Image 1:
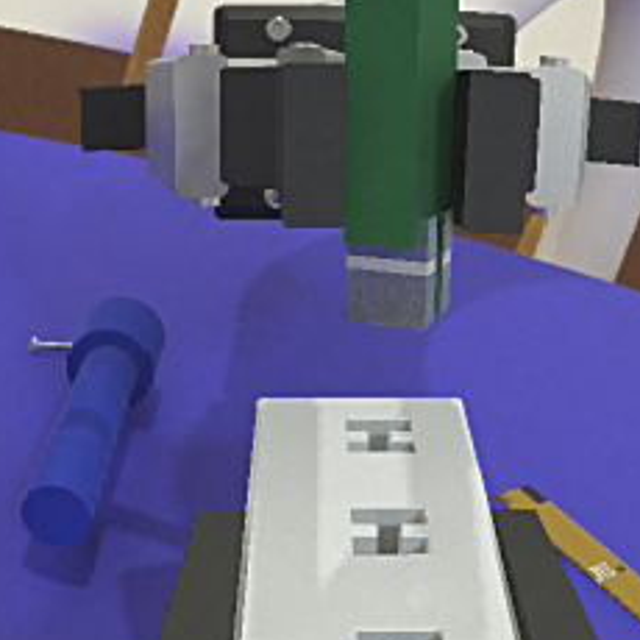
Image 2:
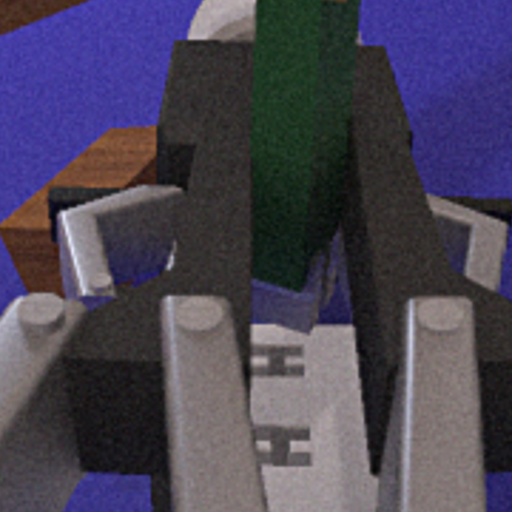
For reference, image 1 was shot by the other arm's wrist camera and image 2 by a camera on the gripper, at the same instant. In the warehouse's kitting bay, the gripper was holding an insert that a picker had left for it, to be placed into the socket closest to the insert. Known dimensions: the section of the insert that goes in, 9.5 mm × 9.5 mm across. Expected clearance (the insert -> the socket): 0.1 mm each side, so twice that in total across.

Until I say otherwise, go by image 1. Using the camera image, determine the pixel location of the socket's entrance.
[389, 529]
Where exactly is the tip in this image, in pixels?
[398, 315]
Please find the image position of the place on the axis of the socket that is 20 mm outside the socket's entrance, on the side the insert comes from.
[396, 396]
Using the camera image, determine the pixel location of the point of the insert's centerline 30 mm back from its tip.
[404, 58]
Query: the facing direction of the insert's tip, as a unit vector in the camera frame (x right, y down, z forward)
[0.00, 0.89, 0.45]
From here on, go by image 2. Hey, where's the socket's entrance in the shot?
[280, 444]
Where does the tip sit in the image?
[290, 306]
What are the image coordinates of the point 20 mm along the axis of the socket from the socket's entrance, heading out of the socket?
[287, 346]
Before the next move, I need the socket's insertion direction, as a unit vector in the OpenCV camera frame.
[-0.03, 0.94, 0.33]
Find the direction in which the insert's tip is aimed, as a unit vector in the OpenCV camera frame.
[-0.02, 0.88, 0.47]
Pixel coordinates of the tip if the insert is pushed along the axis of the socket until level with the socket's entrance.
[280, 456]
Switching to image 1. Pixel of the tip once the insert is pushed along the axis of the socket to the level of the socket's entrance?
[388, 515]
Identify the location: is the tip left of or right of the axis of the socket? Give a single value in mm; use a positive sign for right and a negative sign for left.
-0.2
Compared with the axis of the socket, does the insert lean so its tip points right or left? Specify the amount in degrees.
right, 1°
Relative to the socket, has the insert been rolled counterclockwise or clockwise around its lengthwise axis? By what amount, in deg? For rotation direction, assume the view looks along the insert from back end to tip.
clockwise, 24°
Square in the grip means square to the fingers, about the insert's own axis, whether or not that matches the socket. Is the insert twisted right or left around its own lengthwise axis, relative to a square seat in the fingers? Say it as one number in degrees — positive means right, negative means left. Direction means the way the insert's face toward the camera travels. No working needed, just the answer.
-24
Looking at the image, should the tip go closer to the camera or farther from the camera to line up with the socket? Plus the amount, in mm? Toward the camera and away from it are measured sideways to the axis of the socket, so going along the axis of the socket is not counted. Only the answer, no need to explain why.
closer, 3.0 mm
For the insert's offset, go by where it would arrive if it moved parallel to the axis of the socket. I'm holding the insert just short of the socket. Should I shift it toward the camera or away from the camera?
I should shift it toward the camera.
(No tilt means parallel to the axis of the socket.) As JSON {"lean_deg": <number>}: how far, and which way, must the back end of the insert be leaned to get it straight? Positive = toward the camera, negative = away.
{"lean_deg": 9}
